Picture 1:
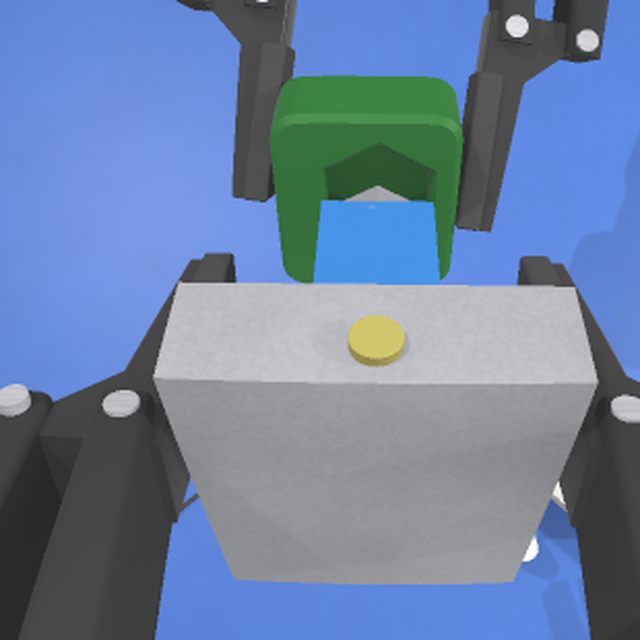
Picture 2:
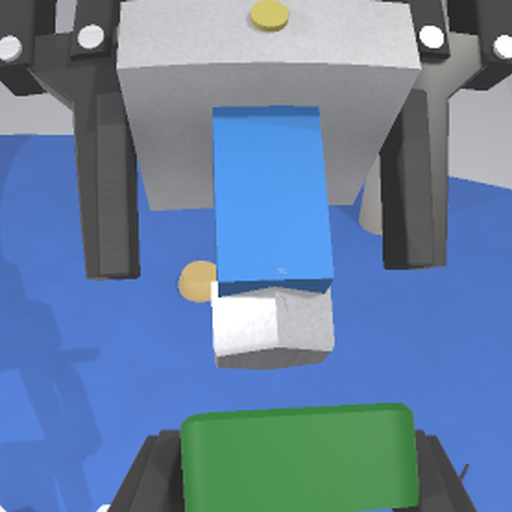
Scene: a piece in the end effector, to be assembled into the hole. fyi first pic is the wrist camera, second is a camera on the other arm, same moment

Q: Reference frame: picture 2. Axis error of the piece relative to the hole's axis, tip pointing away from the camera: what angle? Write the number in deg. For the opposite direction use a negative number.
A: 0
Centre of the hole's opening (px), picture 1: (377, 197)
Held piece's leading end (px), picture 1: (377, 233)
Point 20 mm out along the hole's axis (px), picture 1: (376, 267)
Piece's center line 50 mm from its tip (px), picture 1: (374, 466)
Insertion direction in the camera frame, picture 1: [0.00, -0.71, 0.70]
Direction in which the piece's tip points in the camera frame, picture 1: [0.00, -0.71, 0.70]
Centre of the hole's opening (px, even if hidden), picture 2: (276, 419)
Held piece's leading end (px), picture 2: (272, 359)
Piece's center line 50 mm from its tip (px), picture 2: (258, 115)
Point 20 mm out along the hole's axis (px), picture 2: (269, 308)
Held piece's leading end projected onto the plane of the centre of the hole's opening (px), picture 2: (276, 419)
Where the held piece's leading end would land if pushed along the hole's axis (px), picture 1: (377, 198)
